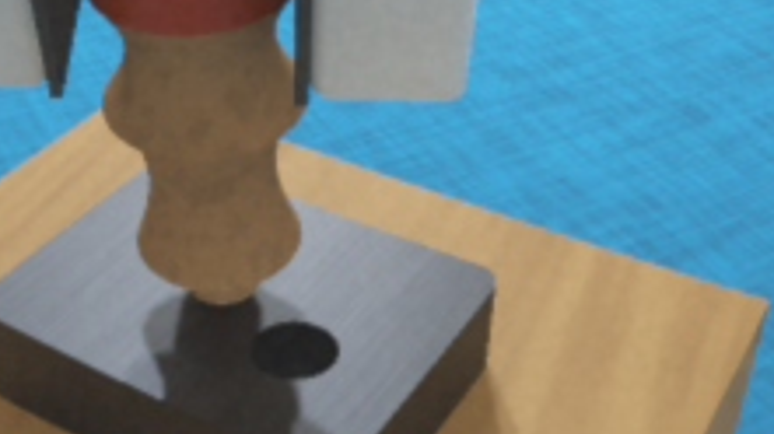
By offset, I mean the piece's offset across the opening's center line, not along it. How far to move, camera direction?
9.4 mm toward the camera.

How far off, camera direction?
9.4 mm too far from the camera.

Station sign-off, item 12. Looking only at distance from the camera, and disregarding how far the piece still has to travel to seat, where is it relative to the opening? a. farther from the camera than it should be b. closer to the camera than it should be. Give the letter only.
a

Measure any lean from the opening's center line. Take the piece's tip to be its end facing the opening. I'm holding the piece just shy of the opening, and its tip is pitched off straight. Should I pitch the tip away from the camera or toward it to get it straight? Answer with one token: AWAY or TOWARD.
TOWARD

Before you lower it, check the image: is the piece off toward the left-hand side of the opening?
Yes

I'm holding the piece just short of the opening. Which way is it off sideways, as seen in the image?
Left.

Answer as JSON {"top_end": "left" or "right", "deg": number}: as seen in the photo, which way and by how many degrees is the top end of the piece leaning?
{"top_end": "left", "deg": 3.1}

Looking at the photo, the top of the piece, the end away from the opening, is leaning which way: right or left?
left

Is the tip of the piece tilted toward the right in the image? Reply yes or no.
yes
